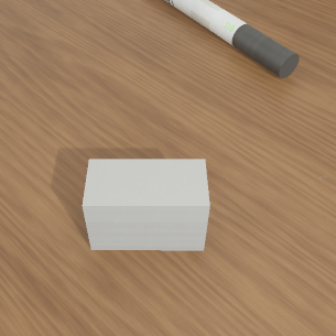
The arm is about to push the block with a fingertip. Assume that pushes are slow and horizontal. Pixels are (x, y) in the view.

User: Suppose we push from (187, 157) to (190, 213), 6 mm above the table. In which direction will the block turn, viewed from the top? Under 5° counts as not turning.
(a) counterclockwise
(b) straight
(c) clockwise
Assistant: c
